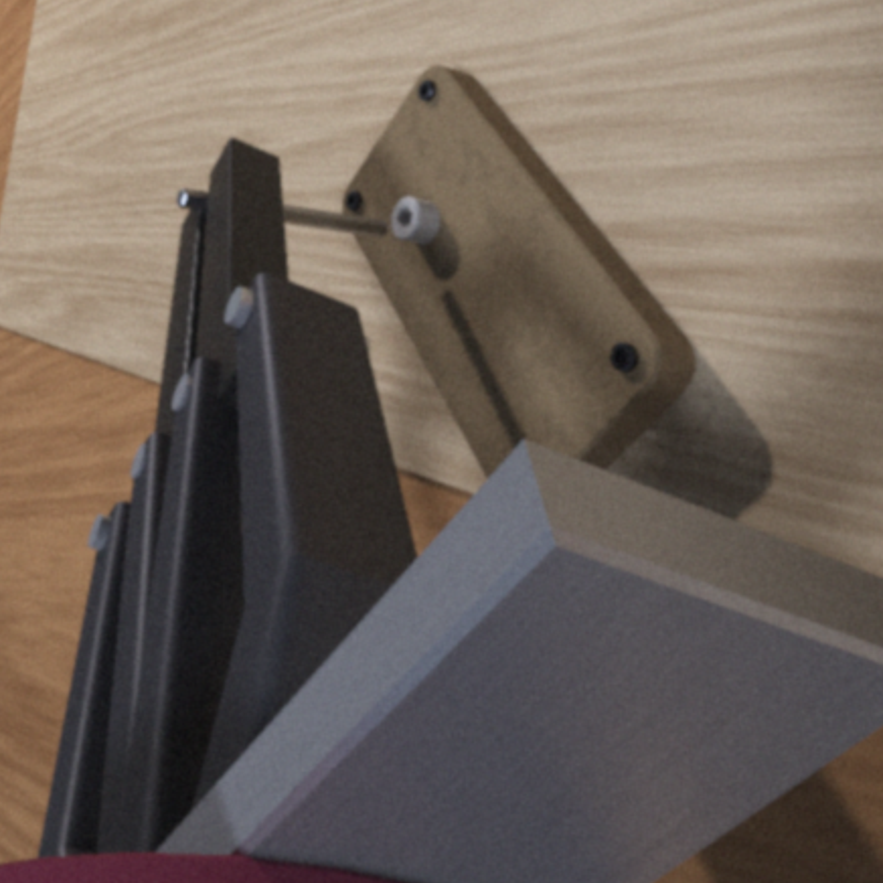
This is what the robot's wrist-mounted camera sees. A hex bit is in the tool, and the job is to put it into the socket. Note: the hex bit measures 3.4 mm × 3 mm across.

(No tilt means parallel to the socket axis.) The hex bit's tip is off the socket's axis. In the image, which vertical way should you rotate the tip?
Down
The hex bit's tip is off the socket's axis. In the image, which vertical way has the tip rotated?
Up
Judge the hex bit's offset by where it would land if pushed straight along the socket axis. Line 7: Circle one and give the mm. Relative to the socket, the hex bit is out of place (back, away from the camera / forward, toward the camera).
Back, away from the camera, 2.0 mm
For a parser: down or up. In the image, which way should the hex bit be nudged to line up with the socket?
up
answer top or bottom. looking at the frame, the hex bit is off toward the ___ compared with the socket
bottom
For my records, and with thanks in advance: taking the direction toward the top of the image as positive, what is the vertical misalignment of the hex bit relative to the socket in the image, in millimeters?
-2.8 mm
